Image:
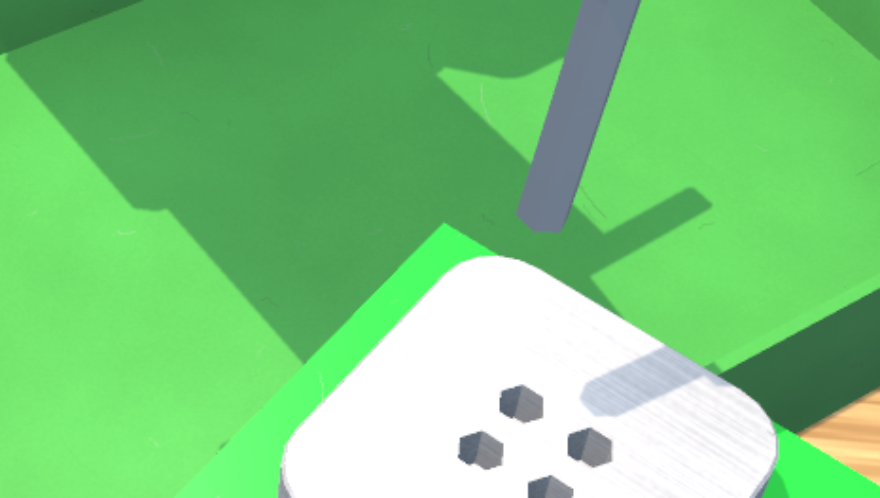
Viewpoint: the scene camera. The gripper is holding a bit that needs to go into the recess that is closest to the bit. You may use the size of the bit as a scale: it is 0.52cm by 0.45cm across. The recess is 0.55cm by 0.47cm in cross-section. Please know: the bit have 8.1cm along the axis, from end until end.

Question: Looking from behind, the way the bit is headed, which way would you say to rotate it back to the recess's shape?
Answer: Counterclockwise.

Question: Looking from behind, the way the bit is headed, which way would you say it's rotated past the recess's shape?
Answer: Clockwise.

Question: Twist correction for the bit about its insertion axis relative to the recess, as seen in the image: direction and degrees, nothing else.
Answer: counterclockwise 17°

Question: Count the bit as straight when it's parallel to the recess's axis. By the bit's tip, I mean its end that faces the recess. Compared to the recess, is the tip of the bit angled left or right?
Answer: Left.

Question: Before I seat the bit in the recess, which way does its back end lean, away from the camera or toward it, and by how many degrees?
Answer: Away from the camera, by 5 degrees.

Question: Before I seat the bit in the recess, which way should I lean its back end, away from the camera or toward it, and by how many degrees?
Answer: Toward the camera, by 5 degrees.

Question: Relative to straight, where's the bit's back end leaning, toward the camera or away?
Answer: It's leaning away from the camera.

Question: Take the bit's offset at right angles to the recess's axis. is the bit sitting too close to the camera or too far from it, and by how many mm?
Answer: too far from the camera, 1.1 mm
